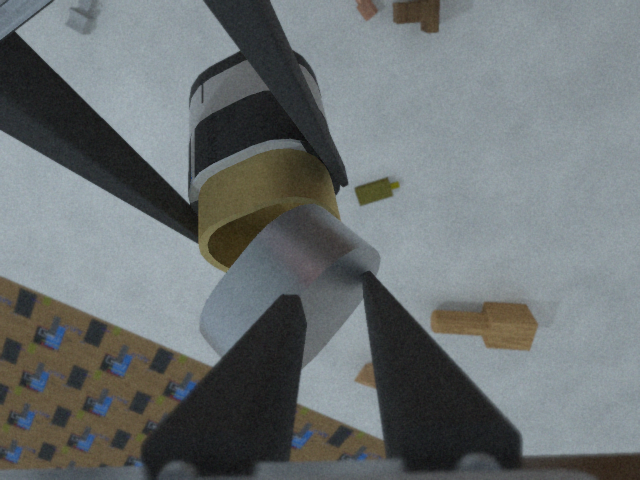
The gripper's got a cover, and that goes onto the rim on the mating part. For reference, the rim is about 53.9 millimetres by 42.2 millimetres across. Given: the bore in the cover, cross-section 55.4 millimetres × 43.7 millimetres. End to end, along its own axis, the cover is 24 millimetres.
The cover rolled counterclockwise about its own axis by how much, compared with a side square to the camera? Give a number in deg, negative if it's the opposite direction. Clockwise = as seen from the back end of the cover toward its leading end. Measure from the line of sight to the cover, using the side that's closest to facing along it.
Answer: 10.6
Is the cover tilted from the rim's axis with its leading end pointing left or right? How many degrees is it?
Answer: 34.7° left
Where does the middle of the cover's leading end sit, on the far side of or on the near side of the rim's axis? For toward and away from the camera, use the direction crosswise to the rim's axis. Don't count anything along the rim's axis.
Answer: Near side
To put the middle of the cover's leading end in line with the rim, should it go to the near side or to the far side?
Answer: Far side
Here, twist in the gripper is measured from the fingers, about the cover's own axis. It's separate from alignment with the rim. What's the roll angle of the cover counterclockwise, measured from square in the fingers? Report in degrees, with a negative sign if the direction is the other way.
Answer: 23.4
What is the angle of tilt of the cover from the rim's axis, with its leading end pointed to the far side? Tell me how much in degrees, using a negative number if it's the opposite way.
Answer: 2.4
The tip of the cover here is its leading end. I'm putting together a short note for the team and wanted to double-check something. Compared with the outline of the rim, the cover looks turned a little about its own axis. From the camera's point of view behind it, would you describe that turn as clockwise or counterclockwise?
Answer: Counterclockwise
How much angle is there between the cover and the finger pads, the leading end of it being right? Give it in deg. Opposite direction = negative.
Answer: -42.5
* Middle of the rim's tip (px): (271,240)
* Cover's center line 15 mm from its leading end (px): (299,303)
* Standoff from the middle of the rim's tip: 17.3 mm
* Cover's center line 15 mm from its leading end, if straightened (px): (274,315)
